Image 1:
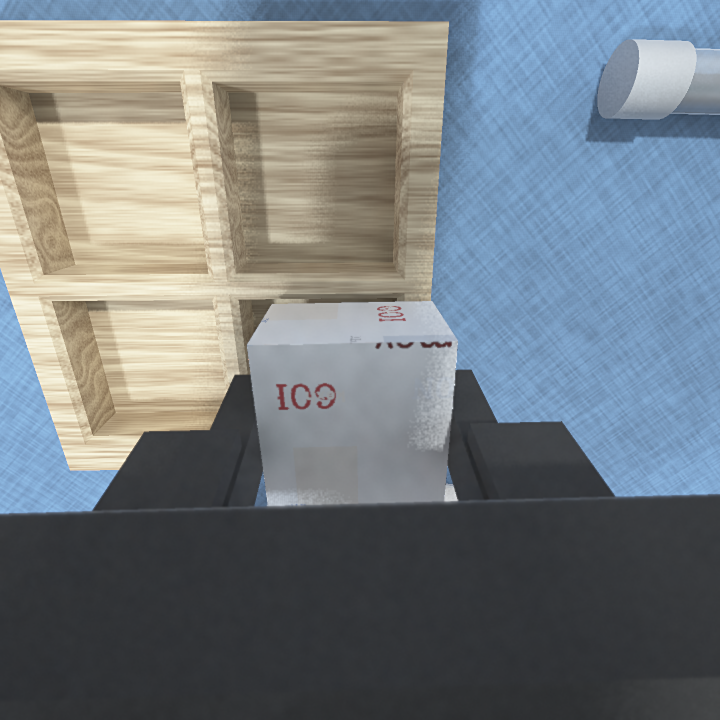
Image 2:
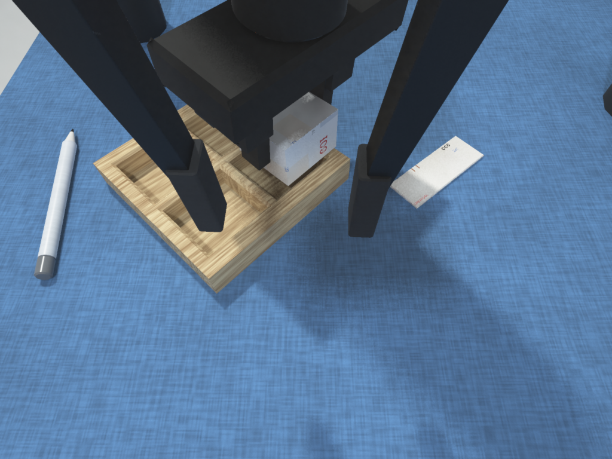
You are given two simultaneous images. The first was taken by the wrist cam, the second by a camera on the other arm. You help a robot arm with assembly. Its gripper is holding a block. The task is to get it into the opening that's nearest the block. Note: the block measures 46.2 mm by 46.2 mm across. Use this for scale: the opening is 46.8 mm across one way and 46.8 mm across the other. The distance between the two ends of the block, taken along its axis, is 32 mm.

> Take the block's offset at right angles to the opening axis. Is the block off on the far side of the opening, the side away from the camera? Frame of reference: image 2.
Yes

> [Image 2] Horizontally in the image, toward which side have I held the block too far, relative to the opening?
The right.

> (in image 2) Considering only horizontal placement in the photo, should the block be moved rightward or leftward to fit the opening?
It should be moved leftward.

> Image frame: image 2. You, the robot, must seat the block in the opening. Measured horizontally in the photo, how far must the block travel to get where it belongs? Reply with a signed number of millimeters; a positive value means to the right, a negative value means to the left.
-7.8 mm
